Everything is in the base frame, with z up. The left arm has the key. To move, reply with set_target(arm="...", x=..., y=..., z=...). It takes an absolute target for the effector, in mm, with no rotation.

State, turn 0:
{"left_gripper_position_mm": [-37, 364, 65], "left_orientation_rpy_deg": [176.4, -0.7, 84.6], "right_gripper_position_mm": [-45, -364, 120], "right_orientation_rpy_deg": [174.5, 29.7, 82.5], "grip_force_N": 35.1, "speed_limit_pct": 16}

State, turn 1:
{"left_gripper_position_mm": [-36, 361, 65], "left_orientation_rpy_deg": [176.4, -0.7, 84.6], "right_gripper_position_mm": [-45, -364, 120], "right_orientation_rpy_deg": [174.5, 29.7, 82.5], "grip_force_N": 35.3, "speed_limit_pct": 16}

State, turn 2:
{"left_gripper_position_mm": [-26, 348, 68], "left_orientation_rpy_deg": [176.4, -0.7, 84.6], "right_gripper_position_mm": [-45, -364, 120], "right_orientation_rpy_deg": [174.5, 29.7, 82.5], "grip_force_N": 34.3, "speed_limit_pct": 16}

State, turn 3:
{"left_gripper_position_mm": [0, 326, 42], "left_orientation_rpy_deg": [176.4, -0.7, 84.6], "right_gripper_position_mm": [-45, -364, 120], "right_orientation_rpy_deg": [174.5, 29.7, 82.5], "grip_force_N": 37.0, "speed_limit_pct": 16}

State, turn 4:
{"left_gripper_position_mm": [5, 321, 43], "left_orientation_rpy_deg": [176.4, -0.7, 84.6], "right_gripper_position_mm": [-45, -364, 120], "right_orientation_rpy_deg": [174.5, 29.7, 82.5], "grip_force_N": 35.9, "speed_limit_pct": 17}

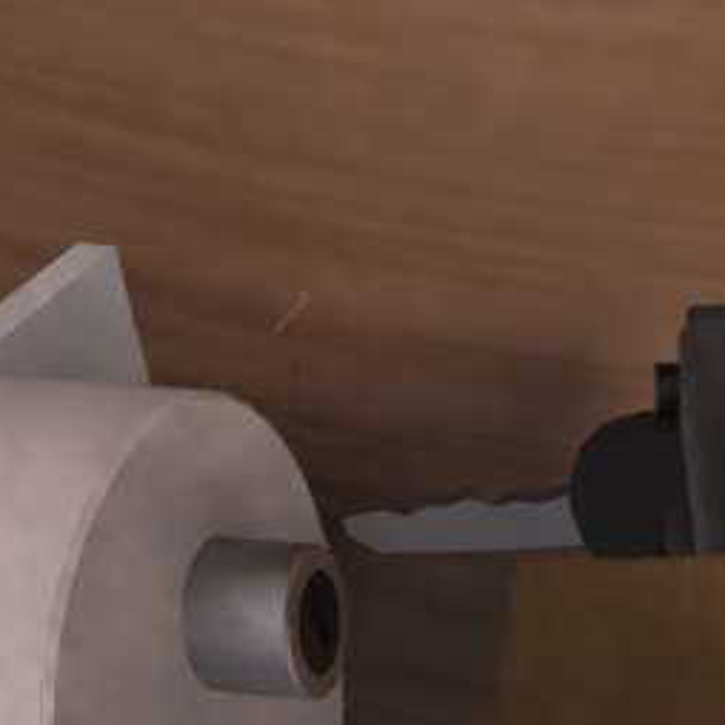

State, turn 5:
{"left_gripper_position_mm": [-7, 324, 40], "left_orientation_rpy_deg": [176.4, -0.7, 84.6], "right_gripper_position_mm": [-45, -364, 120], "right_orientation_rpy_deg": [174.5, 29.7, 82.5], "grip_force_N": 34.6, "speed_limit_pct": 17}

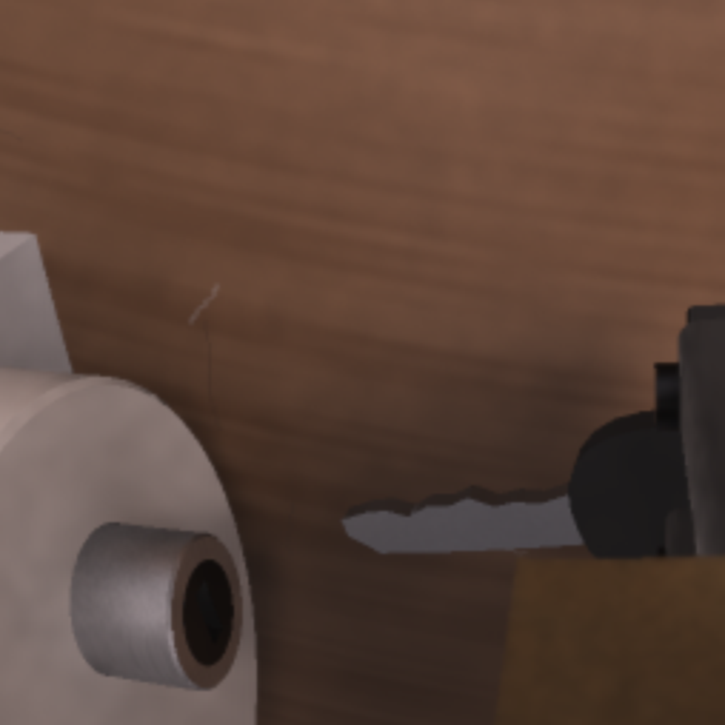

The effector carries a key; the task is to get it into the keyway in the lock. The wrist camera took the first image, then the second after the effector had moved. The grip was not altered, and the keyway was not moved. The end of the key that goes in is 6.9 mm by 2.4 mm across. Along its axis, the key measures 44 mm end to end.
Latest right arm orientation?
[174.5, 29.7, 82.5]
